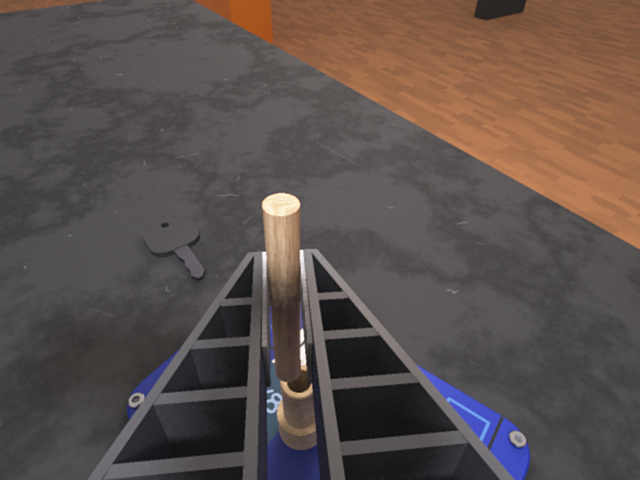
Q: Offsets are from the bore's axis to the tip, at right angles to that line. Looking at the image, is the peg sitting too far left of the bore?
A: Yes
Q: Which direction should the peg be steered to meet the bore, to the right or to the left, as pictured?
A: It should be steered to the right.
